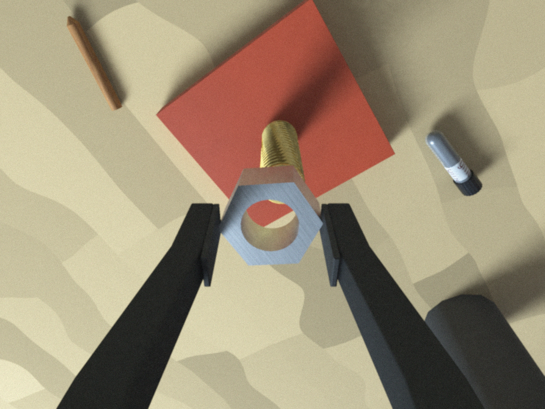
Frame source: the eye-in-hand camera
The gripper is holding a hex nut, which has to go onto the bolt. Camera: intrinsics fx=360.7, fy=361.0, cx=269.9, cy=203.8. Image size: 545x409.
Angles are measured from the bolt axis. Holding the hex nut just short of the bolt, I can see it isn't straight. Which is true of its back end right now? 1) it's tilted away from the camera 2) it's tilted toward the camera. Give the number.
2
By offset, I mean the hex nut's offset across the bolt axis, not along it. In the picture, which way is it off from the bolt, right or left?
left
